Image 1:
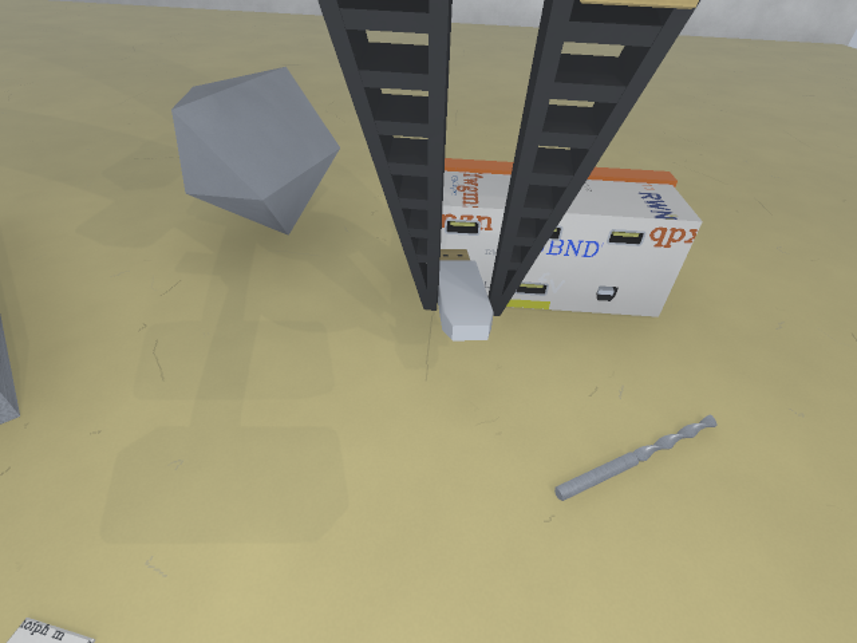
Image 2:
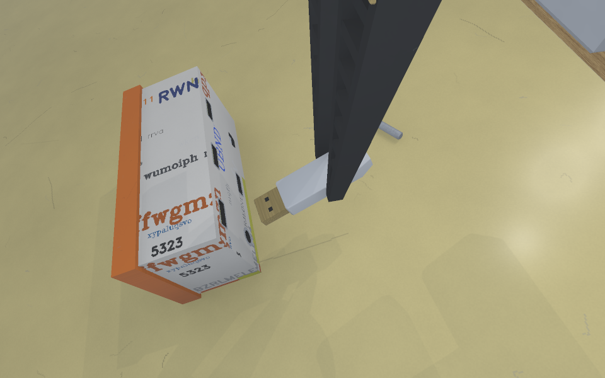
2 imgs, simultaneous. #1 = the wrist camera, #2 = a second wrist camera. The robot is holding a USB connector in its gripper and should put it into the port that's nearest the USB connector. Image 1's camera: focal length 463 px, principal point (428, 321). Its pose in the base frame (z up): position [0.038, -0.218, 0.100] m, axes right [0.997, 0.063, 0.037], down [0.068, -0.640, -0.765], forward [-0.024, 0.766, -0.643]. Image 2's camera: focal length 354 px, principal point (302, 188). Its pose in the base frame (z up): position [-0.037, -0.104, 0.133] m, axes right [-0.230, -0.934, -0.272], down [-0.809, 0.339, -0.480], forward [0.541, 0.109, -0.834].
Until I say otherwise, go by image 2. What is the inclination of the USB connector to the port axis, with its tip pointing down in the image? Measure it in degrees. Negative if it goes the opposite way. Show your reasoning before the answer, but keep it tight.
Tip at (259, 212)
30 mm back along its center line: (321, 177)
If it were straight, that would be at (326, 188)
The difference has a component of 11.9 px up in the image
At about 2.41 px/mm, that's 11.9 / 2.41 = 4.9 mm
Its back end leans asin(4.9 / 30) = 9° that way, so its tip points down in the image
Answer: 9
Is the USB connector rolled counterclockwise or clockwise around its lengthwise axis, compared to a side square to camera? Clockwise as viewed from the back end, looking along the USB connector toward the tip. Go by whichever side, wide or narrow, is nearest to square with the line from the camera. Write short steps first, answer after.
Across its tip, its midline runs from (255, 201) to (263, 224)
Square to the camera, that would run from (252, 200) to (266, 225)
So it's rolled about 34° clockwise
Answer: clockwise
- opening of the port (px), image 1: (462, 227)
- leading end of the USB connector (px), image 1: (450, 254)
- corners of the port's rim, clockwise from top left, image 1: (447, 220), (478, 222), (477, 234), (446, 232)
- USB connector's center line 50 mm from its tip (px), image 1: (470, 331)
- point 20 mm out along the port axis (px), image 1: (462, 254)
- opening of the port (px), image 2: (222, 213)
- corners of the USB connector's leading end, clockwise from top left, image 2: (253, 199), (258, 203), (266, 226), (261, 222)
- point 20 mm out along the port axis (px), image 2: (265, 197)
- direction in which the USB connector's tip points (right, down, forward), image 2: [-0.86, 0.49, 0.12]
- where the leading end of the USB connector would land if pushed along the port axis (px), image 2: (227, 224)
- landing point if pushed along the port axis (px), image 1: (451, 234)
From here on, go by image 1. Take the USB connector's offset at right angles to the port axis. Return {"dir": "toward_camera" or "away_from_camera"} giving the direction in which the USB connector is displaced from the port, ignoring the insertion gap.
{"dir": "away_from_camera"}
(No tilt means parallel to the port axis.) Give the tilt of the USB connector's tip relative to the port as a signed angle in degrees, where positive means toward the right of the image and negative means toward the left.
-8°
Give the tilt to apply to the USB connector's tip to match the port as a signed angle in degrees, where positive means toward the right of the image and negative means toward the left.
+8°
